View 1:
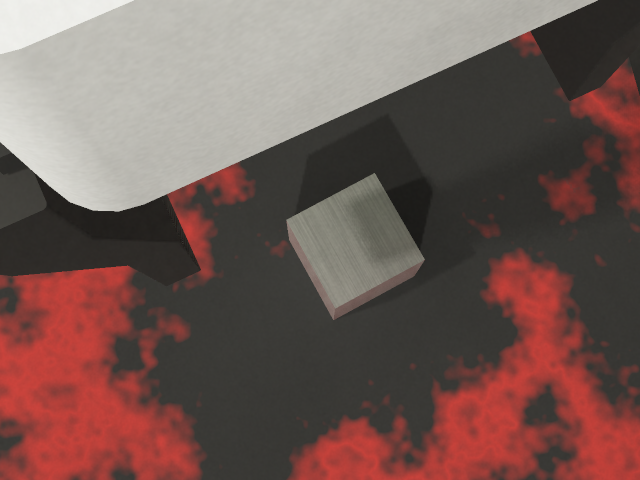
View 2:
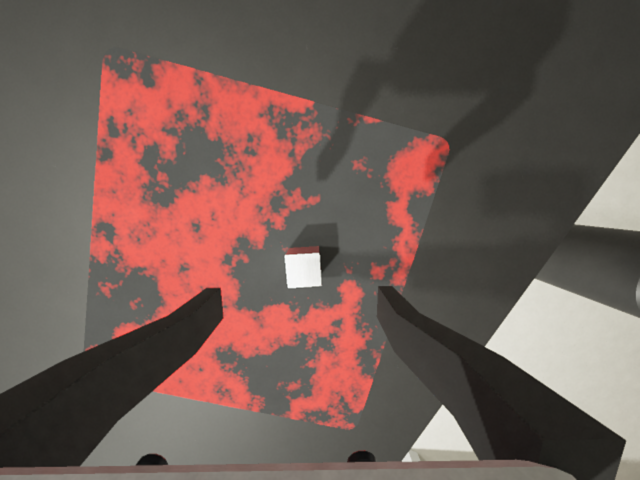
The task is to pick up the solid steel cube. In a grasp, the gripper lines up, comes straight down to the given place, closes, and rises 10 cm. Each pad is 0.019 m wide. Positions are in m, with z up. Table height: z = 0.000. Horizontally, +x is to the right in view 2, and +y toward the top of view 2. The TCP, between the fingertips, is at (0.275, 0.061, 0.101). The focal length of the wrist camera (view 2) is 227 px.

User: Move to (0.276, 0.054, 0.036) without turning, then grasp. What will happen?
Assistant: The fingers miss it, and close on air.

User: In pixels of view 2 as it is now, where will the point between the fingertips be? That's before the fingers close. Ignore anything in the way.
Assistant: (306, 276)
